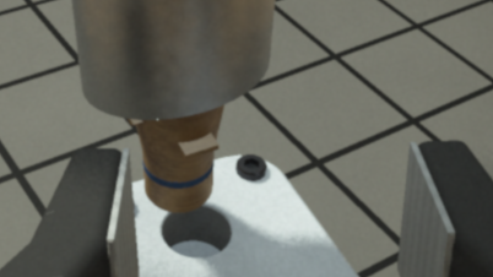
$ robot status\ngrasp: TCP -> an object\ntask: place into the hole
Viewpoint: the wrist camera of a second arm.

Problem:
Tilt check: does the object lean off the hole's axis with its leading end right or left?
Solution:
right
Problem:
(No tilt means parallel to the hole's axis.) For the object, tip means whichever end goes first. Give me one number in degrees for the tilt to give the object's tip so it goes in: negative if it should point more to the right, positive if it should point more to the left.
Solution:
+2°
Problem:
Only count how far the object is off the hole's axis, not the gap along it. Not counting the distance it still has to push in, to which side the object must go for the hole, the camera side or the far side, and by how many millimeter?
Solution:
To the camera side, 4 mm.
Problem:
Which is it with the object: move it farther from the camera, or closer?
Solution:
Move it closer to the camera, 4 mm.
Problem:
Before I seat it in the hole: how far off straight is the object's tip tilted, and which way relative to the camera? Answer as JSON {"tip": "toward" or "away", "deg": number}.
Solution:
{"tip": "away", "deg": 3}
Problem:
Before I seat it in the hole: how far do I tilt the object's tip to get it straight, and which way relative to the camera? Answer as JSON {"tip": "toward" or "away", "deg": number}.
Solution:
{"tip": "toward", "deg": 3}
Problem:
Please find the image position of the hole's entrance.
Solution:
(196, 229)
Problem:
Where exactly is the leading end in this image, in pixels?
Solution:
(178, 188)
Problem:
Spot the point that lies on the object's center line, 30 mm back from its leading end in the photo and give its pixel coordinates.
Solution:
(177, 41)
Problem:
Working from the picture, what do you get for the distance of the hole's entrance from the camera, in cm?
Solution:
13.8 cm
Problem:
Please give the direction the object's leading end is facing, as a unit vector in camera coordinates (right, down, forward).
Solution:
[-0.01, 0.72, 0.69]
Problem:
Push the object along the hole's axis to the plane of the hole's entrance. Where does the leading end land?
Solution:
(177, 212)
